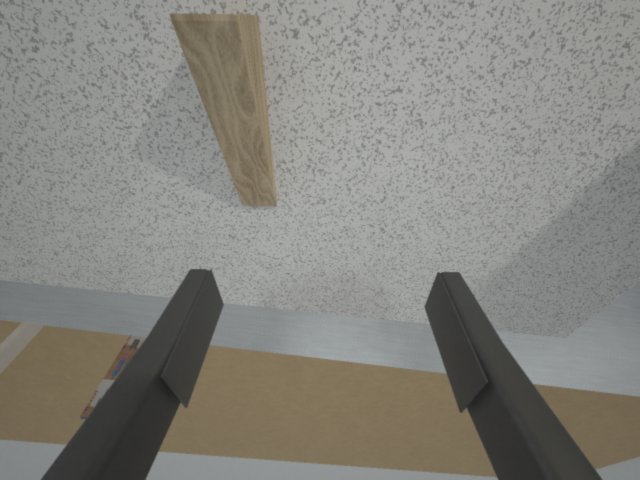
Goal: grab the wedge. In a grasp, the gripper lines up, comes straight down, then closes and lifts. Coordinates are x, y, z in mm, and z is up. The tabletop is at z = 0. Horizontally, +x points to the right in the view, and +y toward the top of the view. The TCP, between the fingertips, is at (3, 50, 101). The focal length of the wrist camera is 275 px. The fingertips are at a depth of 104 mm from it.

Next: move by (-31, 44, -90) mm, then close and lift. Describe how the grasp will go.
It's held firmly, and lifts cleanly.
